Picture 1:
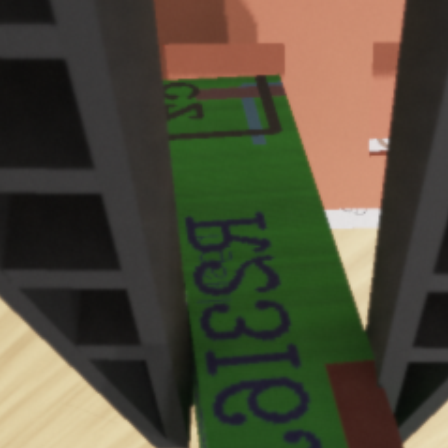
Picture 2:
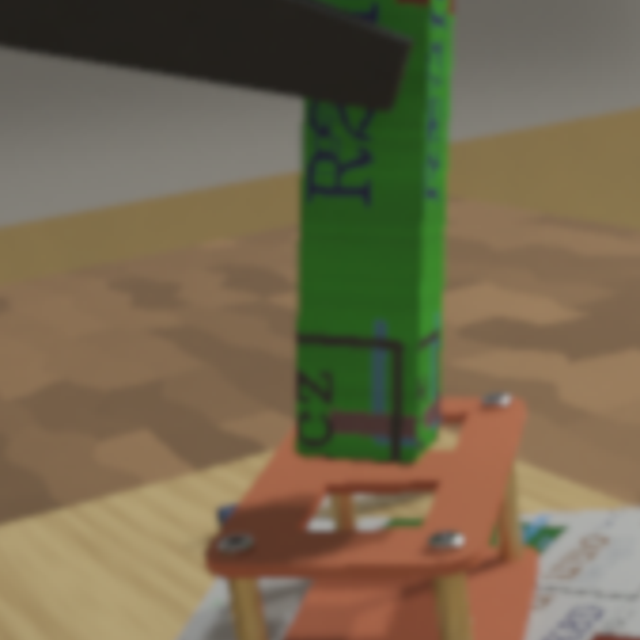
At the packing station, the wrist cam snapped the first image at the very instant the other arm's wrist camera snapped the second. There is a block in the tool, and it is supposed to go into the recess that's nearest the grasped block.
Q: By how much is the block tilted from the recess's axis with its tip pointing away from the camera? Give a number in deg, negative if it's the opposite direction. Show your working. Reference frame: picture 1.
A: Tip at (220, 130)
50 mm back along its center line: (262, 323)
If it were straight, that would be at (201, 293)
The difference has a component of 26.4 px farther from the camera
At about 6.72 px/mm, that's 26.4 / 6.72 = 3.9 mm
Its rear end leans asin(3.9 / 50) = 4° that way, so its tip points closer to the camera
Answer: -4
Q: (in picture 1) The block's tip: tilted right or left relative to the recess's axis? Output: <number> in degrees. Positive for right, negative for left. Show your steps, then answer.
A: Tip at (220, 130)
50 mm back along its center line: (262, 323)
If it were straight, that would be at (201, 293)
The difference has a component of 65.3 px right
At about 7.99 px/mm, that's 65.3 / 7.99 = 8.2 mm
Its rear end leans asin(8.2 / 50) = 9° that way, so its tip points left
Answer: -9
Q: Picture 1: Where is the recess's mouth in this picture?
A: (227, 102)
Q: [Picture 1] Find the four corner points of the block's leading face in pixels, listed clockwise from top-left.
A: (162, 82), (273, 77), (272, 174), (169, 181)
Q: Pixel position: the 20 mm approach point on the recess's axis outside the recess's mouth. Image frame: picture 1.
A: (221, 152)
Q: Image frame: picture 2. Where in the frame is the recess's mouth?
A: (371, 504)
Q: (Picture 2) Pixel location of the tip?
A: (369, 450)
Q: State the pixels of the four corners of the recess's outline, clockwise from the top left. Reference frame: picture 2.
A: (325, 483), (441, 479), (421, 527), (296, 530)
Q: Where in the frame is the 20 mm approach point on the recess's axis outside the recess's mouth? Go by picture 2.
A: (356, 386)
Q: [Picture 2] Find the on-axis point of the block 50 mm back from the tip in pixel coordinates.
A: (377, 132)
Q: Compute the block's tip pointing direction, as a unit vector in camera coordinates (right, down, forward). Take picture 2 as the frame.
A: [-0.04, 1.00, 0.00]
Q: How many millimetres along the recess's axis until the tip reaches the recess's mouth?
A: 9.5 mm
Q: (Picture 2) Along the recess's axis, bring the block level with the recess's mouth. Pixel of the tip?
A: (376, 506)
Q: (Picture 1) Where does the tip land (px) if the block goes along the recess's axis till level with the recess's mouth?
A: (222, 108)
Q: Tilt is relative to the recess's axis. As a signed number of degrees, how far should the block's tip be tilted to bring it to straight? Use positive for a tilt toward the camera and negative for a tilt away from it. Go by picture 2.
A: -7°
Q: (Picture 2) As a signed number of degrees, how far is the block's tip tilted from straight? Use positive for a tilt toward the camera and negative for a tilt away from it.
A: +7°
